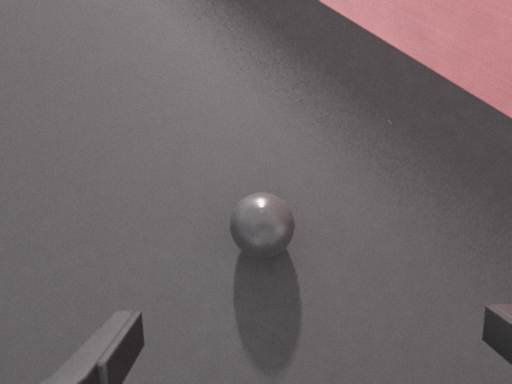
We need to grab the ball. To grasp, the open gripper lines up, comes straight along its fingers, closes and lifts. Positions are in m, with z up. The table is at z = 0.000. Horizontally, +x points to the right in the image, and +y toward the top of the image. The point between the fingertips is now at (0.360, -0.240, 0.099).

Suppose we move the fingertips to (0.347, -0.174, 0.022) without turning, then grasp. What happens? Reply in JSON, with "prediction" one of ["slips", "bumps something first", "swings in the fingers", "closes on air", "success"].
{"prediction": "success"}
